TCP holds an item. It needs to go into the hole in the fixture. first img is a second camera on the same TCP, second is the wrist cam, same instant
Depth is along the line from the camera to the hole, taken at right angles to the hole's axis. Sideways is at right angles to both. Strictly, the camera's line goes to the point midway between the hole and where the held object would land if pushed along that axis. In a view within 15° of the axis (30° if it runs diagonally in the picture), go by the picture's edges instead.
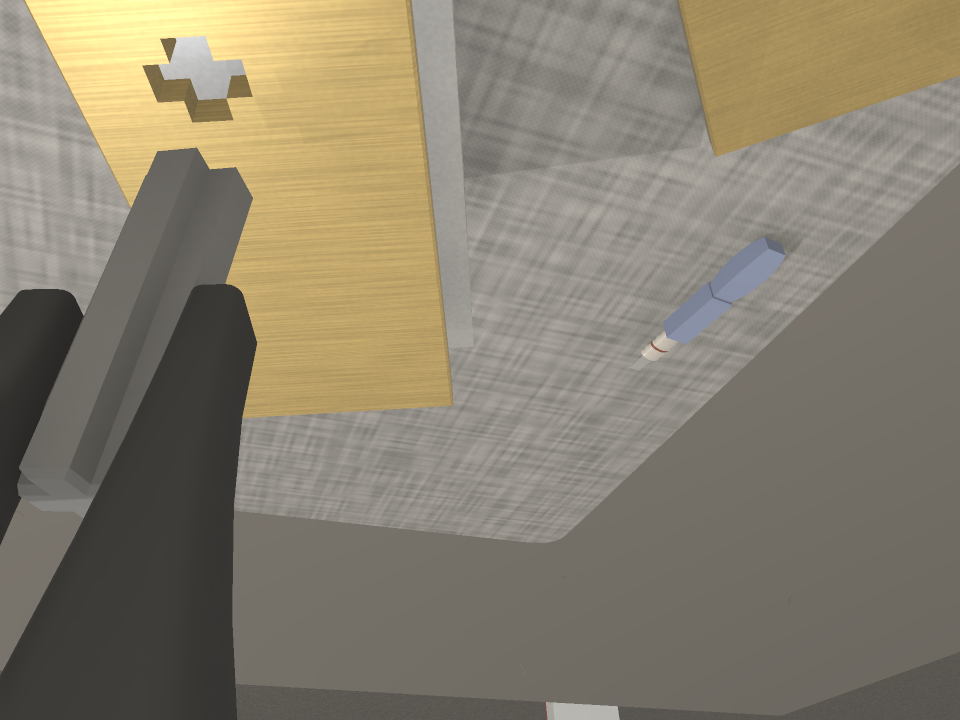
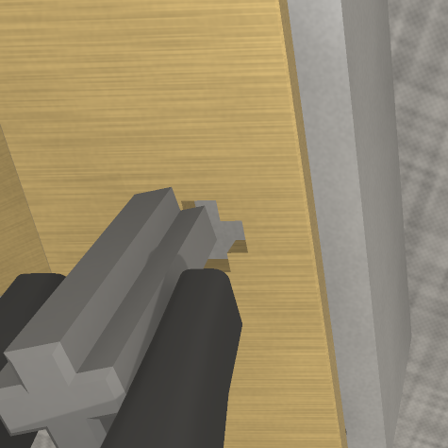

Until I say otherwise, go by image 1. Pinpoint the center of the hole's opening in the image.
(198, 81)

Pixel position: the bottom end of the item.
(201, 182)

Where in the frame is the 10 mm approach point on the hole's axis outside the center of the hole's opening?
(183, 138)

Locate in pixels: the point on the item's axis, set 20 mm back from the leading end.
(146, 326)

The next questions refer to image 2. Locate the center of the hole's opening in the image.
(206, 237)

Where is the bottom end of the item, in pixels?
(170, 229)

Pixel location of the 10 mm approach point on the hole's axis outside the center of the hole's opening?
(182, 270)

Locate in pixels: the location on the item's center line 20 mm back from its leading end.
(124, 302)

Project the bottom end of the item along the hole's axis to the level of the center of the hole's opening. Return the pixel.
(197, 198)

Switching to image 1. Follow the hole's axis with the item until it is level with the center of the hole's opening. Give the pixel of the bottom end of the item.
(214, 123)

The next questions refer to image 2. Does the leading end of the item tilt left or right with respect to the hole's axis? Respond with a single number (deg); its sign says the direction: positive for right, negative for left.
-3.8

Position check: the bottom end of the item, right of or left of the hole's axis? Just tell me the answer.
left

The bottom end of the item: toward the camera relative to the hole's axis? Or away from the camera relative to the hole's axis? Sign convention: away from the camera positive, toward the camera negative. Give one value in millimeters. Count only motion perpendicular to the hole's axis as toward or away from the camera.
-4.1

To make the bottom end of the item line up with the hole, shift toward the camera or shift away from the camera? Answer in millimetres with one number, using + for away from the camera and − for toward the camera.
+4.1

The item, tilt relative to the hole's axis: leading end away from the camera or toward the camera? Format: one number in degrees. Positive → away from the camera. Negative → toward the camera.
+6.7

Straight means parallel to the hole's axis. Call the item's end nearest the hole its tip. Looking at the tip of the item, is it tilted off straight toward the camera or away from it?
Away

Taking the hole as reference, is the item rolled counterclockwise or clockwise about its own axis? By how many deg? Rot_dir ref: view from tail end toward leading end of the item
8.1° counterclockwise

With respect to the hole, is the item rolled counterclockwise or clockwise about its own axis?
counterclockwise

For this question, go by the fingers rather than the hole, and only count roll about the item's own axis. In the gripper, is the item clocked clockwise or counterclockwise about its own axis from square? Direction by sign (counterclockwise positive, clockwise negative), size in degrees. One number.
+8.2

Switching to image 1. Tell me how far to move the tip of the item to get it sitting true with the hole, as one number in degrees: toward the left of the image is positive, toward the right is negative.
5.6°

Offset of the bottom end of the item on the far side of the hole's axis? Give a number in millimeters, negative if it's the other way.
+5.2
